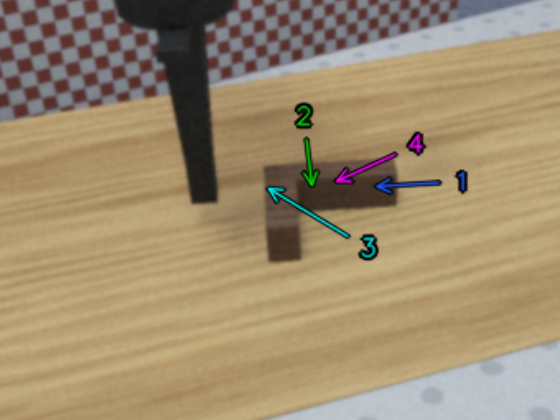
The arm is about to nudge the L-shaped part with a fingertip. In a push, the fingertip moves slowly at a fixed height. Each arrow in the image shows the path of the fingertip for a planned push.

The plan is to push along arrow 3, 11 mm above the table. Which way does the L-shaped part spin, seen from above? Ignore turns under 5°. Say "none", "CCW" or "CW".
CW
